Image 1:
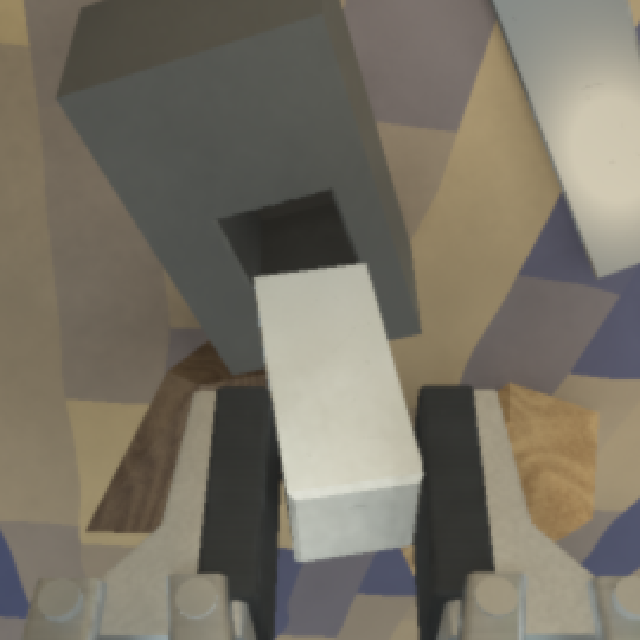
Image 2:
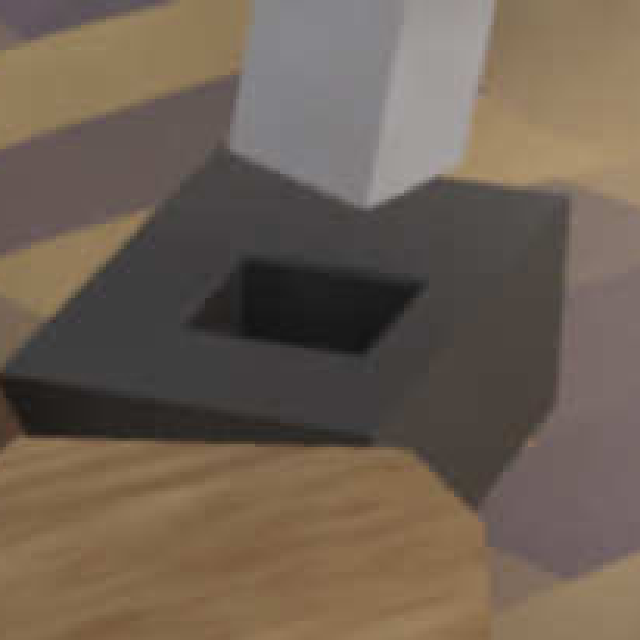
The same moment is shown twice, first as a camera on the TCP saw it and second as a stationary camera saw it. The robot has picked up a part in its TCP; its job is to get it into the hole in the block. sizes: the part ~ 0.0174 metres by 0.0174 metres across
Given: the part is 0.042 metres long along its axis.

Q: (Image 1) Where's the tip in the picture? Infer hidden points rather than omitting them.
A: (311, 308)
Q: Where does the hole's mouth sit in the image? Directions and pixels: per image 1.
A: (292, 251)
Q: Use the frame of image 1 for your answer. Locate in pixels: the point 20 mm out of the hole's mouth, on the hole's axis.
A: (292, 336)
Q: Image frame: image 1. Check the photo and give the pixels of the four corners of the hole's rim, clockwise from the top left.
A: (216, 222), (330, 192), (362, 278), (259, 302)
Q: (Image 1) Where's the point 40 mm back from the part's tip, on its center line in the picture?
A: (354, 514)
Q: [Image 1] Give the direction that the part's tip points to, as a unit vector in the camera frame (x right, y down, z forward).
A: [-0.16, -0.79, 0.59]
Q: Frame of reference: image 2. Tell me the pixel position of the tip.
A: (344, 163)
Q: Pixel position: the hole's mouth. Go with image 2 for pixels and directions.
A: (301, 302)
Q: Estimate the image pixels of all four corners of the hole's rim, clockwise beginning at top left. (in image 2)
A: (244, 253), (423, 281), (361, 353), (177, 324)
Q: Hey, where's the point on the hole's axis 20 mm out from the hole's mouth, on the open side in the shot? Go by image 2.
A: (307, 125)
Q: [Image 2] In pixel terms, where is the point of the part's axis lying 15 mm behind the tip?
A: (369, 30)
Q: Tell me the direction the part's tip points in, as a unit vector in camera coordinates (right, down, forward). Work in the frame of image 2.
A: [-0.08, 0.83, 0.55]
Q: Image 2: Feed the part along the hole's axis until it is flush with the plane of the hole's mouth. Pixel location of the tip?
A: (338, 303)
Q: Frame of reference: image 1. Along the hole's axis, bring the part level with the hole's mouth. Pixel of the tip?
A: (310, 241)
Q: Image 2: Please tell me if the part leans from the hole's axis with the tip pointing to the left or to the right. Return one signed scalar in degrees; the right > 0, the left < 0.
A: -8
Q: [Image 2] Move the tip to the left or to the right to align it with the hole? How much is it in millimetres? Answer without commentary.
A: Left, 3.8 mm
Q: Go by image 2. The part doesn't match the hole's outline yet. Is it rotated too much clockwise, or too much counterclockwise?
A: It's rotated too much clockwise.
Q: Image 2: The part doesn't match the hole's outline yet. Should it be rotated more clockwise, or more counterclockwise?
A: It should be rotated more counterclockwise.
